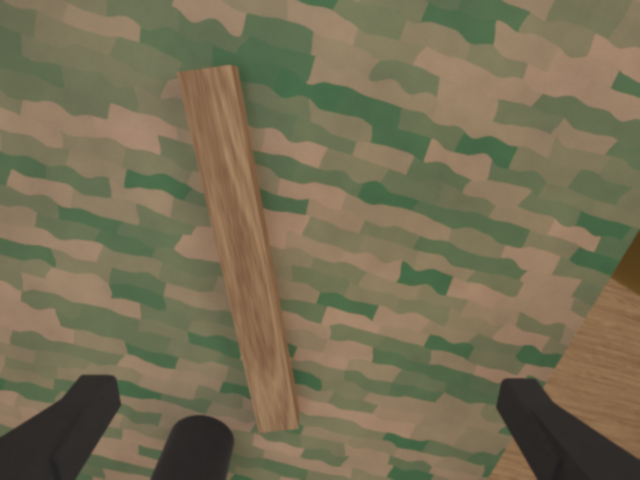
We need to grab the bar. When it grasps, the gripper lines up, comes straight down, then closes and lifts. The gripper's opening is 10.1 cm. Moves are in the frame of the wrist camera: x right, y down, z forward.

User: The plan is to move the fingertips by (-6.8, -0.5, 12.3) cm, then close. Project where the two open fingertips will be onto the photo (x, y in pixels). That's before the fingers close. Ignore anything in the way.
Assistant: (107, 300) and (285, 303)

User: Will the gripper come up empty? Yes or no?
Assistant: No

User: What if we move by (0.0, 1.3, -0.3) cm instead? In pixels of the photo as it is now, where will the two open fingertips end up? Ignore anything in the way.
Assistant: (114, 445) and (504, 447)

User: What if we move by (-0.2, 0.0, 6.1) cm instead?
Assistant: (186, 336) and (429, 338)

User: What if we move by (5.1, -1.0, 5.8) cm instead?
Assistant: (315, 312) and (559, 315)

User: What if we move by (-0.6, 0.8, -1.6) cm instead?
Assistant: (59, 449) and (502, 451)

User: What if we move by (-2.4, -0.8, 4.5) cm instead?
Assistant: (113, 325) and (381, 328)

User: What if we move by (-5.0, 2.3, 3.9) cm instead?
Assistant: (35, 415) and (314, 416)

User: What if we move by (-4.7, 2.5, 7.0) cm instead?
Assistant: (91, 387) and (322, 389)
